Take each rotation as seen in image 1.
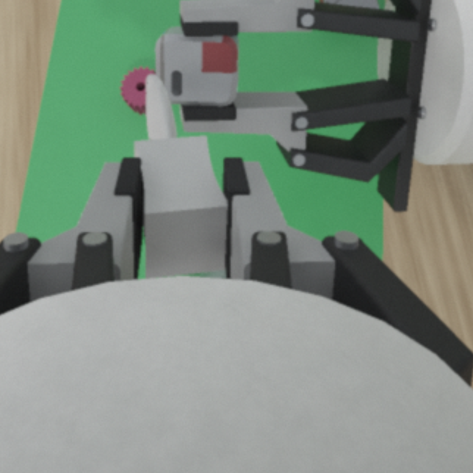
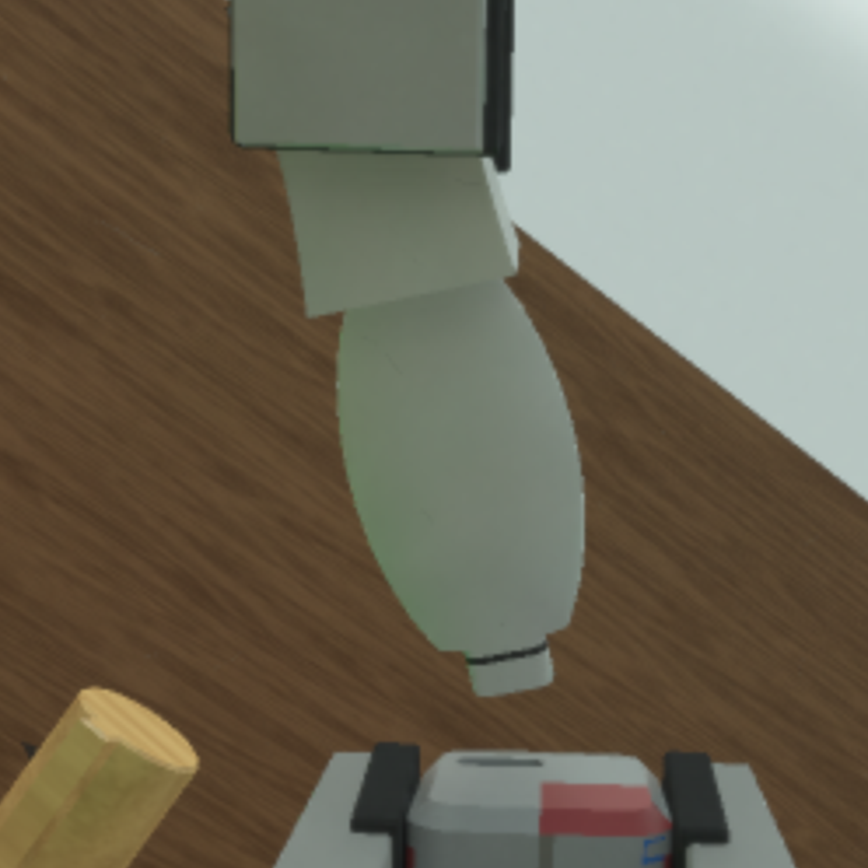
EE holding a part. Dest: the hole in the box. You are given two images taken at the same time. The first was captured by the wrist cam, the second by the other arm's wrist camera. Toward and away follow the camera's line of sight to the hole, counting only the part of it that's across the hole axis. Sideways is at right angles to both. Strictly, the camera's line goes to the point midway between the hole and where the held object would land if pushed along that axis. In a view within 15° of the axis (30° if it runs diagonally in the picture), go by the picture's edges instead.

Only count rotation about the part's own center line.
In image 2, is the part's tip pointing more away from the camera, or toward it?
Away
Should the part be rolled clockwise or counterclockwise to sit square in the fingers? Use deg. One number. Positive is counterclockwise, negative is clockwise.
1
